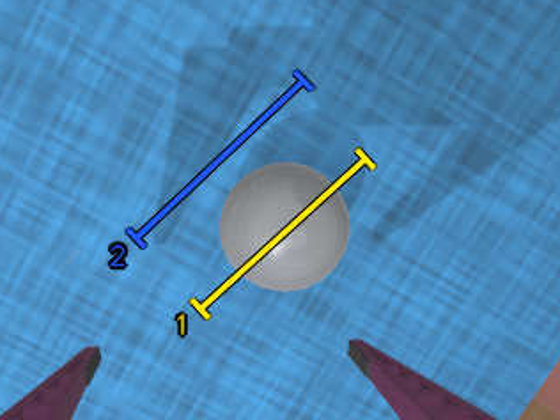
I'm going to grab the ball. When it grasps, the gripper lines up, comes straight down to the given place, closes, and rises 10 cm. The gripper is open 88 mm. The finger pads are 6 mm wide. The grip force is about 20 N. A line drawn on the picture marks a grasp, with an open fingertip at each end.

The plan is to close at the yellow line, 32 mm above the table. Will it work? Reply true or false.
true
